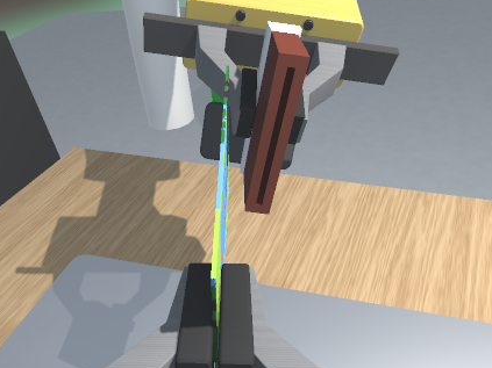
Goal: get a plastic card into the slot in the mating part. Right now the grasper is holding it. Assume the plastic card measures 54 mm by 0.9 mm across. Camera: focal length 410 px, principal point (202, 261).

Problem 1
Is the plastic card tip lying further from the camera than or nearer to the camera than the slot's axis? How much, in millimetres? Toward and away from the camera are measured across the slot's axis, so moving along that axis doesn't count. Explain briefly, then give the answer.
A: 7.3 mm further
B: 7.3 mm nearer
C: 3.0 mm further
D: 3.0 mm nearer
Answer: Tip at (227, 140), slot at (273, 144)
Gap along the axis ≈ 9.2 mm
Pushed straight in, it lands at (227, 130)
Its miss has a component of 18.3 px nearer to the camera
Scale that way ≈ 2.5 px/mm
Offset = 18.3 / 2.5 = 7.3 mm
Final answer: B
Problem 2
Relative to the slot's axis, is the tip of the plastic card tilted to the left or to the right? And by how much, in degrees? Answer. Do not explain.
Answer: right, 2 deg
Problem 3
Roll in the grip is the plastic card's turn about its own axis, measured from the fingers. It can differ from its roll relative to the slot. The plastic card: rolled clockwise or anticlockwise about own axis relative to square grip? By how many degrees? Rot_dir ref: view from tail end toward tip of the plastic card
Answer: 0 deg
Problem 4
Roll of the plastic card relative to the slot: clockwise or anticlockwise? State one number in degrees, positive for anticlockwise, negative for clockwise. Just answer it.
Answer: 8
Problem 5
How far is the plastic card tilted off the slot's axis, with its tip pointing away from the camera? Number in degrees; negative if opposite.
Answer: -9
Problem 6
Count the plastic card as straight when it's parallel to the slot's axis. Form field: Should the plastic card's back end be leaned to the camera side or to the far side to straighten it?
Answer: The back end should be leaned 9° to the camera side.
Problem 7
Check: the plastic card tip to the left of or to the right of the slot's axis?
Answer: left
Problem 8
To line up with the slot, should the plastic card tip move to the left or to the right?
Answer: right
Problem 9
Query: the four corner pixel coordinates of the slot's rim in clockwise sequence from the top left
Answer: (287, 66), (295, 67), (261, 205), (255, 204)
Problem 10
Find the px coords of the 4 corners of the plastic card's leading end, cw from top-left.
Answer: (226, 69), (229, 69), (228, 195), (226, 195)
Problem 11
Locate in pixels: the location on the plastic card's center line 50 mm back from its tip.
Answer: (222, 239)
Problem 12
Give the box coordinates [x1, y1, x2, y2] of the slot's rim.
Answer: [255, 66, 295, 205]
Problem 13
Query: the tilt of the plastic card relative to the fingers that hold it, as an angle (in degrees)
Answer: 13 deg
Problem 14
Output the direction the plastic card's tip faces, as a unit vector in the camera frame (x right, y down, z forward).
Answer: [0.07, -0.75, 0.66]
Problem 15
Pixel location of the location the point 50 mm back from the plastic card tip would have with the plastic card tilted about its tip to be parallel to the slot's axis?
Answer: (224, 217)
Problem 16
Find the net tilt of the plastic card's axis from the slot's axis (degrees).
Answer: 9 deg
